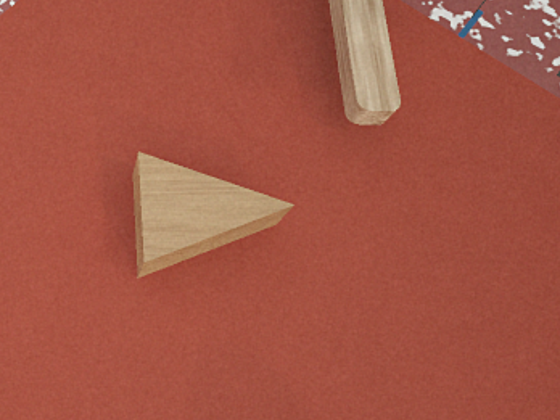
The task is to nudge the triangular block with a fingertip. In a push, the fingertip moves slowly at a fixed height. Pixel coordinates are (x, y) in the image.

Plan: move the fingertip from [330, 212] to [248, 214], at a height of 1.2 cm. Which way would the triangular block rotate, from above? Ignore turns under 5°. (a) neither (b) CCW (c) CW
a
